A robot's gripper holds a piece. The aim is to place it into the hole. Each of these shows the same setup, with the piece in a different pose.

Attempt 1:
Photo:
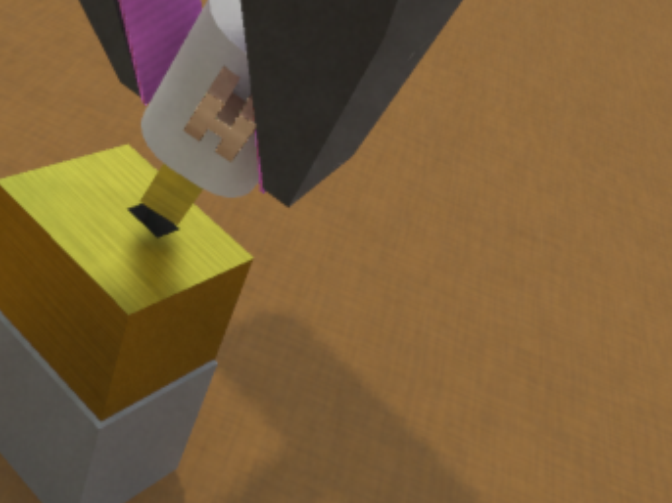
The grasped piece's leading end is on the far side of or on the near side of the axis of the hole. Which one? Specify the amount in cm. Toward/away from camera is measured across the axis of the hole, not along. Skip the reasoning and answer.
0.08 cm to the near side

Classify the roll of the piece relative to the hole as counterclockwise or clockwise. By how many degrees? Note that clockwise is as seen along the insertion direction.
30° counterclockwise

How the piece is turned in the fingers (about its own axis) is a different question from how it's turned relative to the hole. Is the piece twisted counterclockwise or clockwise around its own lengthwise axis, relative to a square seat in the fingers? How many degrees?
31° counterclockwise

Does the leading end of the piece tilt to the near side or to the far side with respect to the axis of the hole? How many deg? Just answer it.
9° to the far side

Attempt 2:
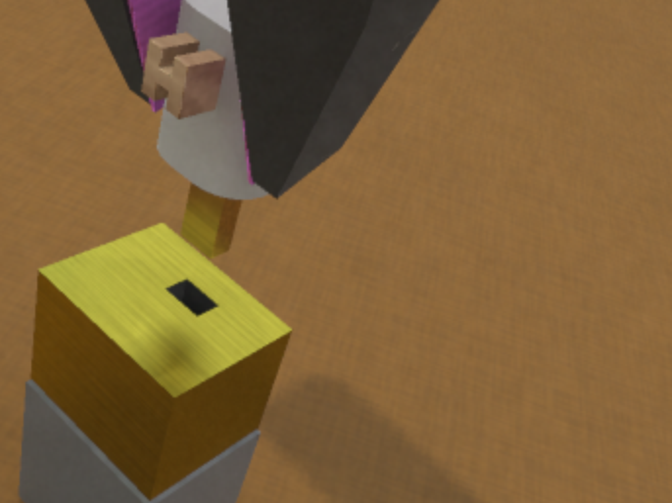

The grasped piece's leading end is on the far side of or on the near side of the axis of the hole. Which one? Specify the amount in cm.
0.00 cm

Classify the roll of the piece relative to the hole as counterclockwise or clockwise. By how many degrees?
0°

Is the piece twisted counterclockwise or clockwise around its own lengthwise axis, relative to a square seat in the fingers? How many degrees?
0°

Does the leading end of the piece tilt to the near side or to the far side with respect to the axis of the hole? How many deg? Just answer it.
0°

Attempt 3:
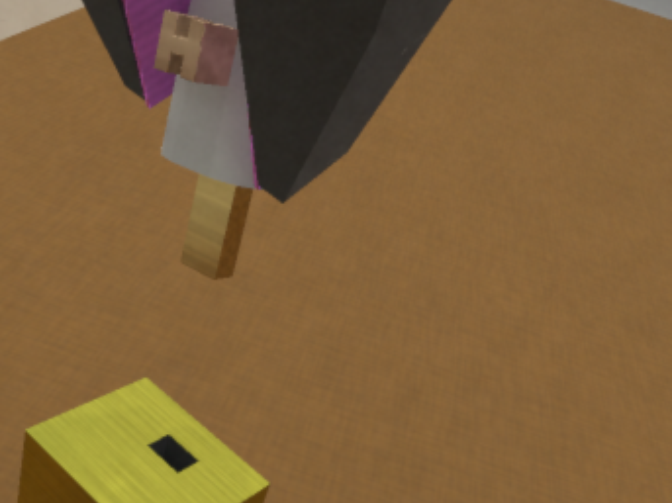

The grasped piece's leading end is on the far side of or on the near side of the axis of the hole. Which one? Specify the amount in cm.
0.01 cm to the far side

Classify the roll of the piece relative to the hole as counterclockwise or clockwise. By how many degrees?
1° counterclockwise

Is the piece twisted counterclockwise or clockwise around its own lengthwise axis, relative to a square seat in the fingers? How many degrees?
2° clockwise

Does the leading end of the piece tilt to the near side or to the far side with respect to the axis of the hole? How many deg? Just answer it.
12° to the near side

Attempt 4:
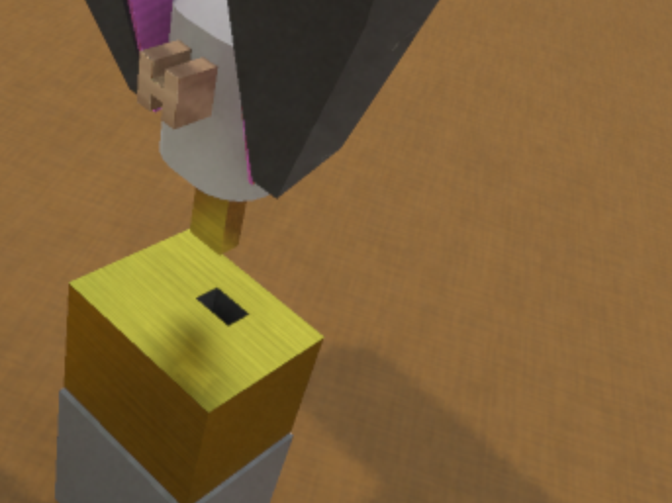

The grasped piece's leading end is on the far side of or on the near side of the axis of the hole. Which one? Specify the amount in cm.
0.31 cm to the far side

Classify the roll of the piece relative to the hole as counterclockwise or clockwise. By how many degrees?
0°

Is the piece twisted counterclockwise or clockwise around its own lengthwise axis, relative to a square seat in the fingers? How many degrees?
0°

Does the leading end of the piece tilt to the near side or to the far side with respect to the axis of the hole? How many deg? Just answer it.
2° to the far side

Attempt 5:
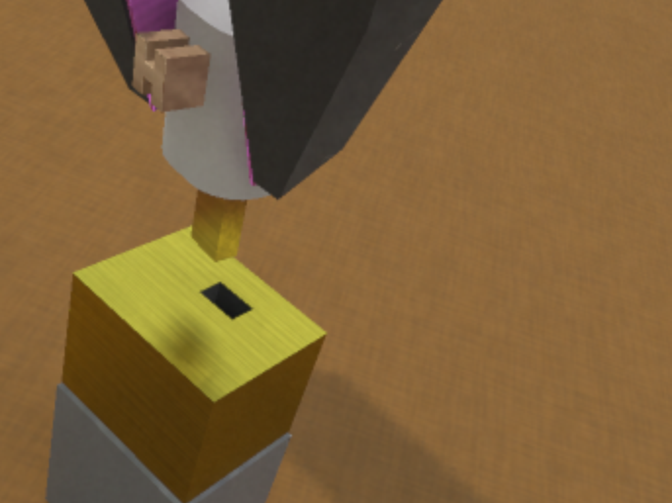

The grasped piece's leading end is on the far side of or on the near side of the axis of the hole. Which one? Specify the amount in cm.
0.00 cm

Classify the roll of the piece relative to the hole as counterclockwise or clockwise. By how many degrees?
10° clockwise

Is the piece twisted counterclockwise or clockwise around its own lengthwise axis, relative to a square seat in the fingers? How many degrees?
10° clockwise

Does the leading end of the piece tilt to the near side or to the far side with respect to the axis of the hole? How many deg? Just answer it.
1° to the near side

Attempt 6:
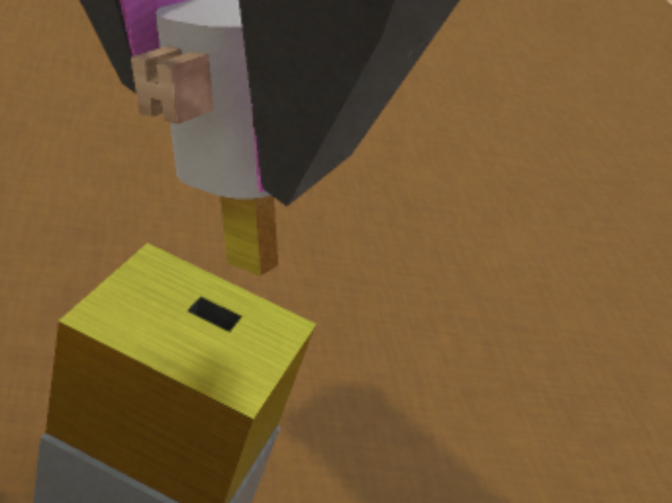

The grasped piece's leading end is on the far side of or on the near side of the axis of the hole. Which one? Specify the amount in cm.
0.11 cm to the near side

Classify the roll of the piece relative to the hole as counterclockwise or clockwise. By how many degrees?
18° clockwise

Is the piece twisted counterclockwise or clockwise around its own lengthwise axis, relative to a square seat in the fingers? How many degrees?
2° counterclockwise

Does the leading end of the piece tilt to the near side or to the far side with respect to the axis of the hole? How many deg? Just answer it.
5° to the near side

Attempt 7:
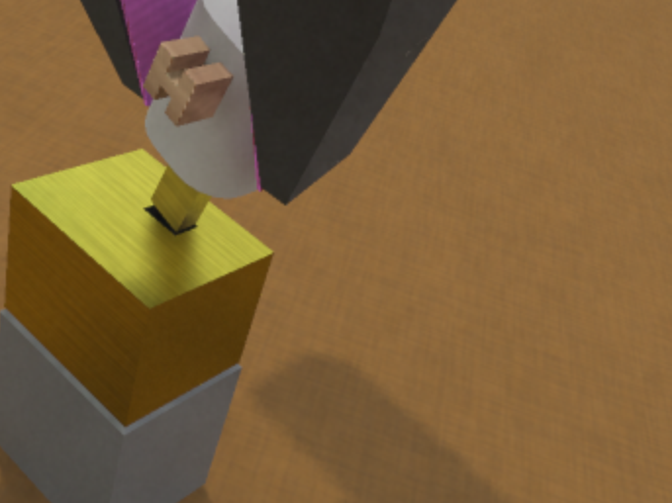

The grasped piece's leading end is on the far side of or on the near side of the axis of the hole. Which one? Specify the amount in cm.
0.01 cm to the near side

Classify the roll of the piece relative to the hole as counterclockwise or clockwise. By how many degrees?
0°

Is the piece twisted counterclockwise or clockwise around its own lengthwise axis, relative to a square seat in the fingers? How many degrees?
0°

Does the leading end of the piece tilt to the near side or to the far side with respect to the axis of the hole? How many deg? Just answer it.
11° to the far side
